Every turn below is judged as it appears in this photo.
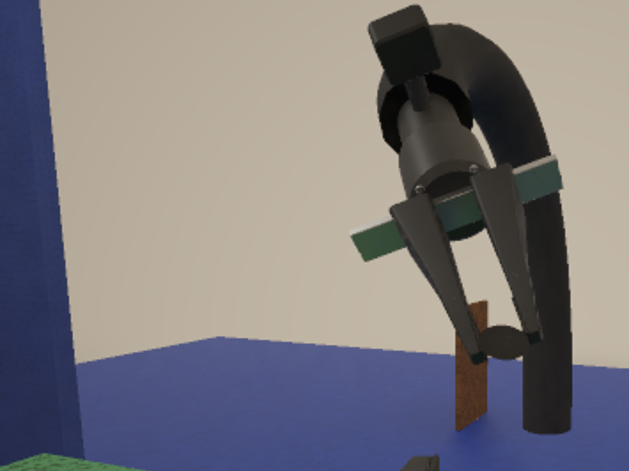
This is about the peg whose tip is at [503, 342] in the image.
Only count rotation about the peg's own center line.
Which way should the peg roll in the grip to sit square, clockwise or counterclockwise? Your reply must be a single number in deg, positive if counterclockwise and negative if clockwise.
27
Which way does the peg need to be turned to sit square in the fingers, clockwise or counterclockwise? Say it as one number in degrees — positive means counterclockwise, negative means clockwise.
27
